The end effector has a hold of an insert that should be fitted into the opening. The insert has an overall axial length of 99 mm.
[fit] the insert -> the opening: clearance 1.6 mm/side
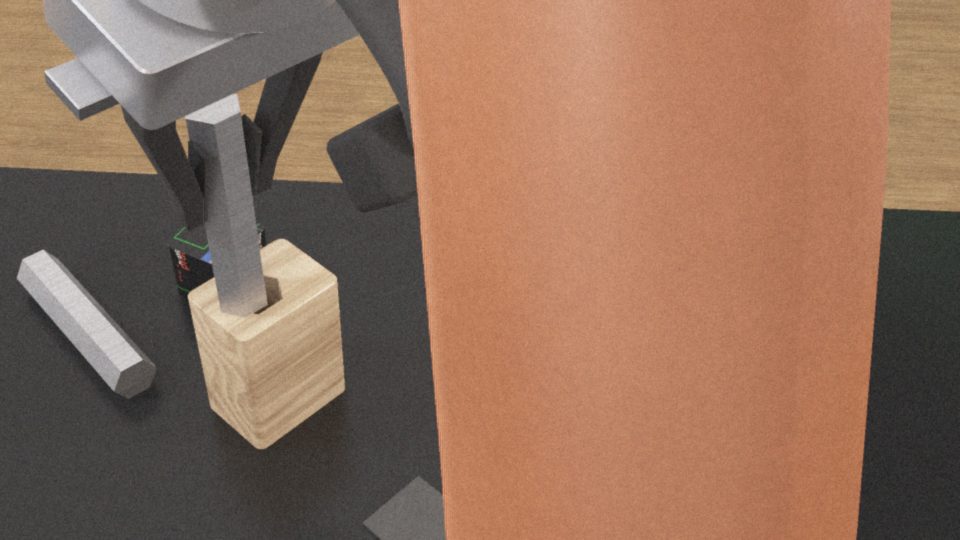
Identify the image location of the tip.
[242, 299]
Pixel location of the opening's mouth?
[253, 292]
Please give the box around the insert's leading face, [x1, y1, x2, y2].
[218, 281, 267, 316]
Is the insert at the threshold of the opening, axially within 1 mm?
yes
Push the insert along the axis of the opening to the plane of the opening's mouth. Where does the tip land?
[242, 299]
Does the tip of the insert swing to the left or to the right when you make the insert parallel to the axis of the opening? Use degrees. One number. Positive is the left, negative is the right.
0
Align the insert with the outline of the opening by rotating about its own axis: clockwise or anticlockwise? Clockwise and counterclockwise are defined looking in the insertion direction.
anticlockwise
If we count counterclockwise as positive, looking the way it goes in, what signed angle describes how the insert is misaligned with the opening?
-2°
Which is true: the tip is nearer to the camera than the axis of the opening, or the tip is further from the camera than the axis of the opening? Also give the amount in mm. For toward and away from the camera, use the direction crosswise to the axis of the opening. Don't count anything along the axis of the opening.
nearer, 3 mm
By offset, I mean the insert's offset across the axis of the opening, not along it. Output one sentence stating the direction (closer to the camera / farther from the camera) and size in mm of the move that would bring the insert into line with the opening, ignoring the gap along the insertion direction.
Move it 3 mm farther from the camera.
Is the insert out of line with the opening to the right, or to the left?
left
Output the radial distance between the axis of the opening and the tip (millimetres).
6 mm
